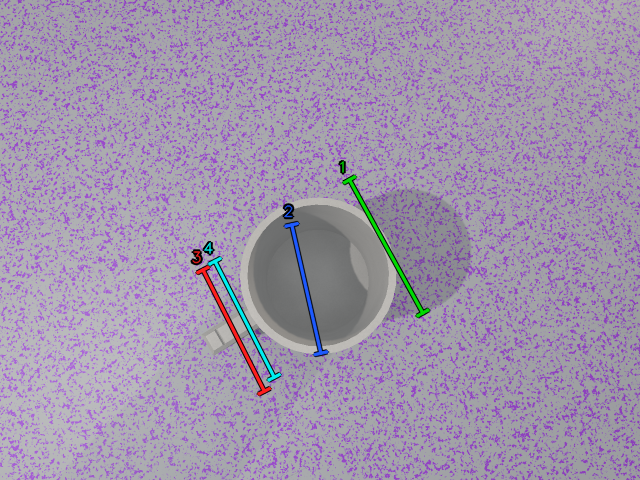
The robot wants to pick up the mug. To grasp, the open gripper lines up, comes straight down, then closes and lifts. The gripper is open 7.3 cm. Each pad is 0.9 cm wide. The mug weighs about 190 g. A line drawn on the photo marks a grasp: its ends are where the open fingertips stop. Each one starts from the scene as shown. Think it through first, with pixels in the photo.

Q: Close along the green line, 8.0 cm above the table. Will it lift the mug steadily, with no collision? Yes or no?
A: Open fingertips: [349, 179] and [422, 312]
Way in: clear.
The fingers overlap it by 0.3 cm from their tips.
They meet a corner or a slope.
That's too steep for friction to hold.
Answer: No

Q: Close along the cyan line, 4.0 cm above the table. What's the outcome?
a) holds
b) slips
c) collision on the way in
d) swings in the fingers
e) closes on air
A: Open fingertips: [214, 261] and [274, 377]
Way in: clear.
The fingers overlap it by 3.2 cm from their tips.
Width at the pads: 1.1 cm
Once gripped, the pads press on it head-on.
Weight: about 190 g
Center of mass: [308, 283], 4.1 cm horizontally from the middle of where it's gripped
The pads can hold that.
Answer: a

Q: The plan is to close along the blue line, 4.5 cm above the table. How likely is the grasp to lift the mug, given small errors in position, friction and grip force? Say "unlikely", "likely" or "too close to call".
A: Open fingertips: [291, 224] and [320, 353]
Way in: a finger hits the mug at [291, 208].
Answer: unlikely
